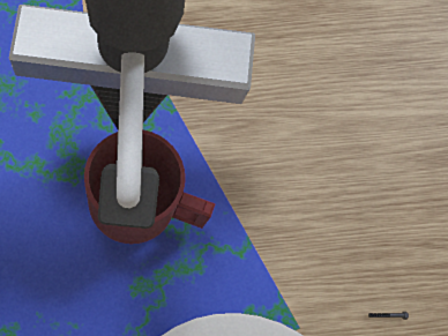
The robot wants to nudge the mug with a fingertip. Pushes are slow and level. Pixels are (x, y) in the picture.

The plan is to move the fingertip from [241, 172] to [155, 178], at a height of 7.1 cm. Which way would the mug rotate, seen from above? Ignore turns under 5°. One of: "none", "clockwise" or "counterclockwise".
none
